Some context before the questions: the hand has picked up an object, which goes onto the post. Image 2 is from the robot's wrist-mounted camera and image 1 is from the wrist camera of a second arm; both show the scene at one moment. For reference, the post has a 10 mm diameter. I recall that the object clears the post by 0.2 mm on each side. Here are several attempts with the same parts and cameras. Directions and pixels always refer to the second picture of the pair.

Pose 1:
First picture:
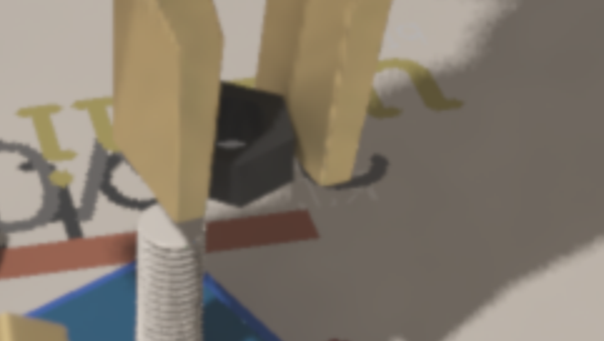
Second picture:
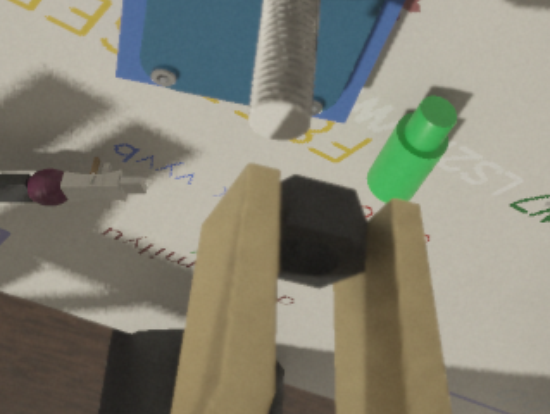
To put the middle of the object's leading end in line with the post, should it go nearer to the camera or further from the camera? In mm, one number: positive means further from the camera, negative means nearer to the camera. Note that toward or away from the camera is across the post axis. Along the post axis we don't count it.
-5.8
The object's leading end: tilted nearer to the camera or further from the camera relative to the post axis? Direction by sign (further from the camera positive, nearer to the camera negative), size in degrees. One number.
2
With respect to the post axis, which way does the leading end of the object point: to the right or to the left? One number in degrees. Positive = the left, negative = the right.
-3
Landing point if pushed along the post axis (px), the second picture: [314, 148]
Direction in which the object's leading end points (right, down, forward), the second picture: [0.11, -0.76, 0.64]
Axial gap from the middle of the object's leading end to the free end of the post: 11.1 mm

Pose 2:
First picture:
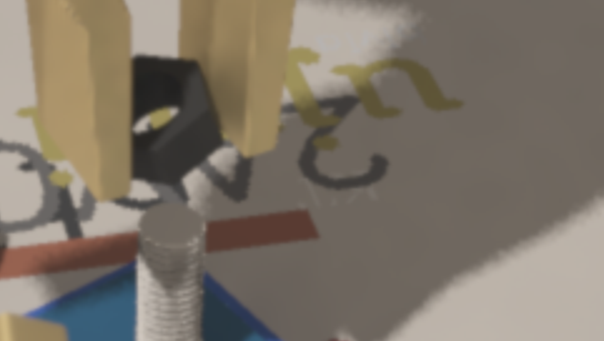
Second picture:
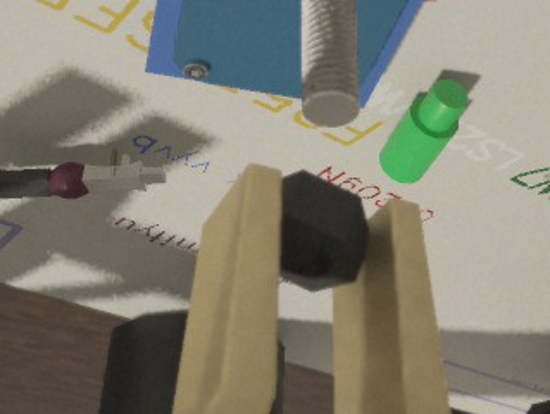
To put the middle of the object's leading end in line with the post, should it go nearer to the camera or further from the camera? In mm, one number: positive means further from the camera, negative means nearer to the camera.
-0.1
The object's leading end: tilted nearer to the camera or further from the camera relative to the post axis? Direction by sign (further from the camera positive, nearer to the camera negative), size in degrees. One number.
9
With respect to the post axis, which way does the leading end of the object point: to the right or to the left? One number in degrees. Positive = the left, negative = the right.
-19
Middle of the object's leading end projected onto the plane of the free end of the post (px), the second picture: [316, 112]
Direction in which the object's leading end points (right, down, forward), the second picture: [0.33, -0.67, 0.67]
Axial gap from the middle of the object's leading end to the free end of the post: 18.4 mm
